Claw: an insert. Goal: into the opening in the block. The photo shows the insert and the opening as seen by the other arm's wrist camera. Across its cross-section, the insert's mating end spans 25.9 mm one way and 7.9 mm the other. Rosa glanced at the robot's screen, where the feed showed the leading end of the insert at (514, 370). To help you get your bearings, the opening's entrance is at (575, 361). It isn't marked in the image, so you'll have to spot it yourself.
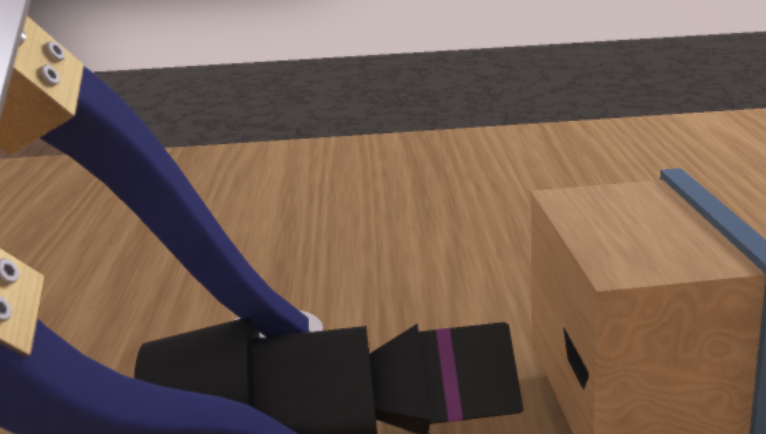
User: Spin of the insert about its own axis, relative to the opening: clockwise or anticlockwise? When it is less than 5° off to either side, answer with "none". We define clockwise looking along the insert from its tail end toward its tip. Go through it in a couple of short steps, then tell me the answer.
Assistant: Across its tip, its midline runs from (507, 329) to (522, 412)
Matched to the opening, that would run from (506, 349) to (523, 393)
So it's rolled about 40° clockwise
Answer: Clockwise

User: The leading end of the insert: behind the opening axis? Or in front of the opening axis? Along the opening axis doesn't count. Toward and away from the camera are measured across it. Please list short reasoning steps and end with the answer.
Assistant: Tip at (514, 370), opening at (575, 361)
Gap along the axis ≈ 16.2 mm
Pushed straight in, it lands at (573, 364)
Its miss has a component of 2.4 px away from the viewer
Scale that way ≈ 0.85 px/mm
Offset = 2.4 / 0.85 = 2.8 mm
Answer: Behind
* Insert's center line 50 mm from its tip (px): (329, 391)
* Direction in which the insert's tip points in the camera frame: [0.99, -0.10, 0.09]
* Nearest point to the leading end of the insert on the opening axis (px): (516, 368)
